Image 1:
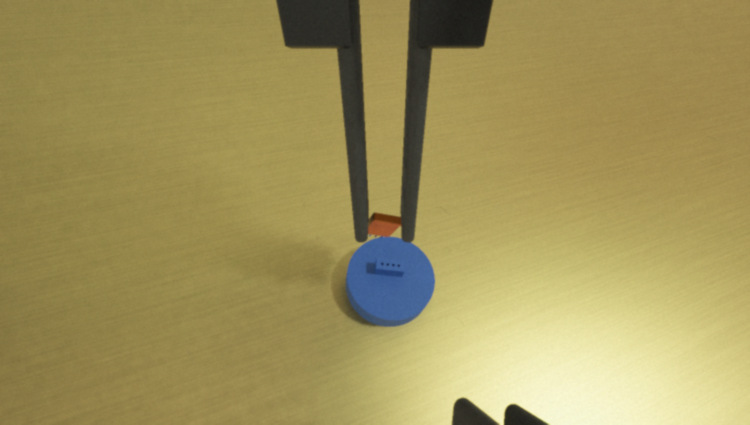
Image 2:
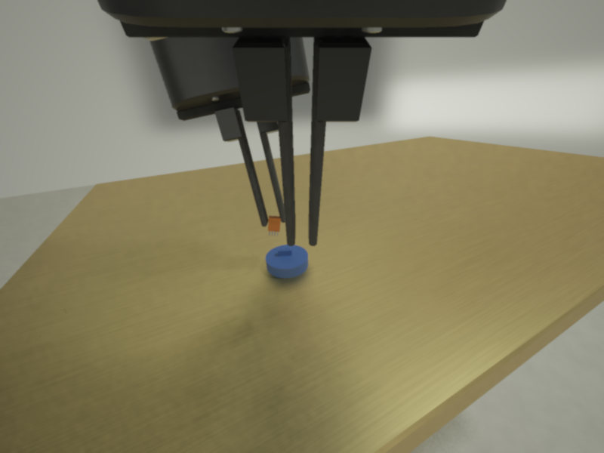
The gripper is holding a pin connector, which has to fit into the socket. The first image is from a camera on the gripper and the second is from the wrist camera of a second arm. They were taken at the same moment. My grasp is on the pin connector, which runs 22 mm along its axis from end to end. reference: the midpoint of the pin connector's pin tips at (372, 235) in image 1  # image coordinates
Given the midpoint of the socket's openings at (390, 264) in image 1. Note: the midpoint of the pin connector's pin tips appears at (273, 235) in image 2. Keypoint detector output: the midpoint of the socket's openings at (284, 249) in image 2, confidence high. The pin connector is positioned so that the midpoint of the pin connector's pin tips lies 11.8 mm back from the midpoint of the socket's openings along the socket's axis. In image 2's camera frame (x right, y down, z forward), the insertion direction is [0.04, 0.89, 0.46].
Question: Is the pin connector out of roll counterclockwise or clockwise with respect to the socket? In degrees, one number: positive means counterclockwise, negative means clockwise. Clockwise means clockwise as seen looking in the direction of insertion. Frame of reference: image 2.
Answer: 2
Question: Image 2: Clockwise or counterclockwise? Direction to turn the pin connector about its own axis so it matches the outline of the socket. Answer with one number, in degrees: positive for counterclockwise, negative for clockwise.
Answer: -2
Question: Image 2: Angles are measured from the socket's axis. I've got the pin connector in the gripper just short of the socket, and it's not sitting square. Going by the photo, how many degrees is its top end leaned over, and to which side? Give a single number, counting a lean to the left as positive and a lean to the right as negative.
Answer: -9°
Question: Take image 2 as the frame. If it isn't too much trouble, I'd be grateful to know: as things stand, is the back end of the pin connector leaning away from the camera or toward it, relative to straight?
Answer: Toward
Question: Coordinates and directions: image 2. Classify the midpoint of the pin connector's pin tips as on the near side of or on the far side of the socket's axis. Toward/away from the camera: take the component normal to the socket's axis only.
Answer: Far side
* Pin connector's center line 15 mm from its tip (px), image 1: (382, 224)
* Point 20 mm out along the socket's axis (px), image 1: (398, 244)
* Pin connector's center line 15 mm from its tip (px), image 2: (274, 223)
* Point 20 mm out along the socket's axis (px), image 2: (283, 231)
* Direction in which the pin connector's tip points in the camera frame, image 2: [-0.13, 0.80, 0.59]
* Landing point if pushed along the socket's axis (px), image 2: (274, 245)
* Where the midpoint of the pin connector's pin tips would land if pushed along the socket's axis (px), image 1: (369, 248)
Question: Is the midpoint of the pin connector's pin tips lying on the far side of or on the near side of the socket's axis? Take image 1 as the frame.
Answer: Far side
